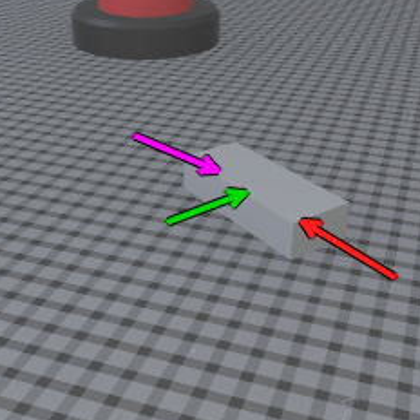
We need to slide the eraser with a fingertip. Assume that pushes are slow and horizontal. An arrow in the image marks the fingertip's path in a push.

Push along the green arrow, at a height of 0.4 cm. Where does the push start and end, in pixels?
From (169, 221) to (244, 193)

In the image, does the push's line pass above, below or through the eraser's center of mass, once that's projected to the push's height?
Above it

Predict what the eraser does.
It slides, and turns clockwise by about 35° (seen from above).
